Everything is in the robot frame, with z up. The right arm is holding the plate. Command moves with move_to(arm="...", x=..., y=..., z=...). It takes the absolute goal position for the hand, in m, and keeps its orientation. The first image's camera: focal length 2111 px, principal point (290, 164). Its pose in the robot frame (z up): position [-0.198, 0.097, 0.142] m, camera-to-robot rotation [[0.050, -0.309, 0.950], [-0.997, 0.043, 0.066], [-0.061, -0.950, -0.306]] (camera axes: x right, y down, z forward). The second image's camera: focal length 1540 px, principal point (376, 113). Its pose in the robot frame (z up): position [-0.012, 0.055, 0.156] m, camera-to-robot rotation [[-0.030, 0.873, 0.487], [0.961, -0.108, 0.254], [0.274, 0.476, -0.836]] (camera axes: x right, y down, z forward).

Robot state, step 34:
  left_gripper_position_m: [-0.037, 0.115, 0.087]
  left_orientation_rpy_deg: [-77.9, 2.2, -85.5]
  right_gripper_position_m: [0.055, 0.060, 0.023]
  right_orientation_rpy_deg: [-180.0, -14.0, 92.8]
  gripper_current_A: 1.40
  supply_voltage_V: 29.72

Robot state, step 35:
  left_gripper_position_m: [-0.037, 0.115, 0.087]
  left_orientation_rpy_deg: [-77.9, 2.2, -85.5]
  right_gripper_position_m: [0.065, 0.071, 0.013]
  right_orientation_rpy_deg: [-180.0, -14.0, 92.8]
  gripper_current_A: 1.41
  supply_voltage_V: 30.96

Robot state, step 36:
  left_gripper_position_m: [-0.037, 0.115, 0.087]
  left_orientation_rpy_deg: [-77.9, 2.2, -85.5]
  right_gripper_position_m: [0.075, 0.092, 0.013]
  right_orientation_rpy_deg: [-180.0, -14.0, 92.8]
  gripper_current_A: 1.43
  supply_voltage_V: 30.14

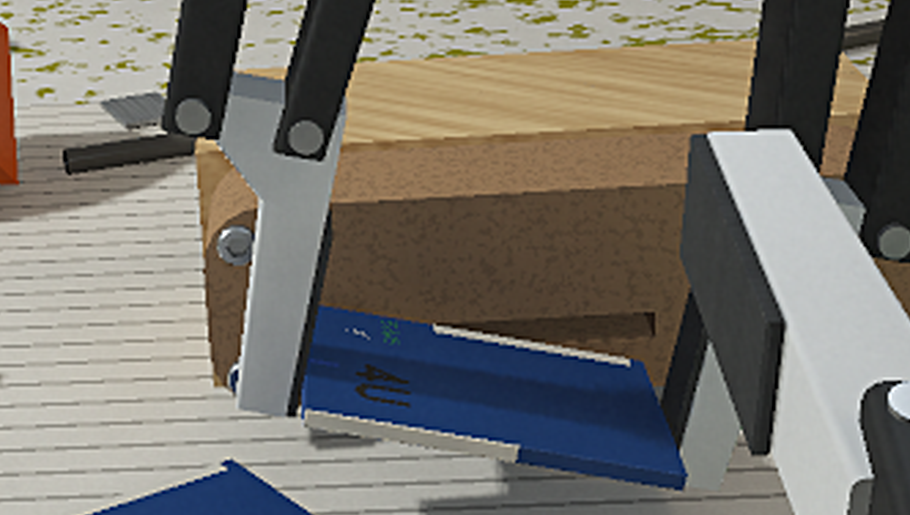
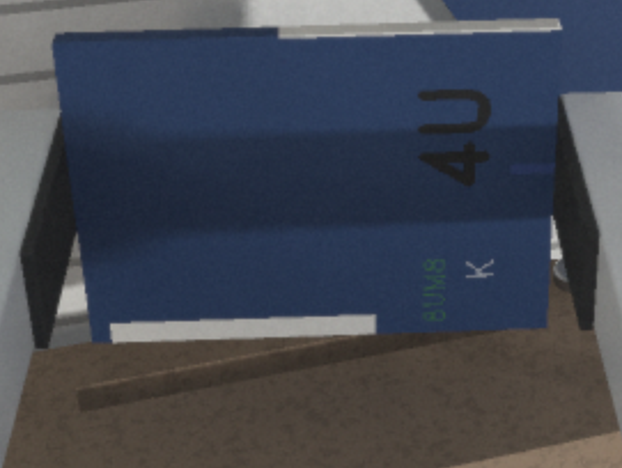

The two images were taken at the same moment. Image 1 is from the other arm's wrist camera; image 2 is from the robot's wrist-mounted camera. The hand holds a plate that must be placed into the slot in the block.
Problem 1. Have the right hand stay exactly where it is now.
move_to(arm="right", x=0.075, y=0.092, z=0.013)
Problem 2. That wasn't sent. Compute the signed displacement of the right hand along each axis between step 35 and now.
[0.010, 0.021, 0.000]
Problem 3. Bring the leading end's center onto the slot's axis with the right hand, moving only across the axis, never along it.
move_to(arm="right", x=0.075, y=0.091, z=0.012)
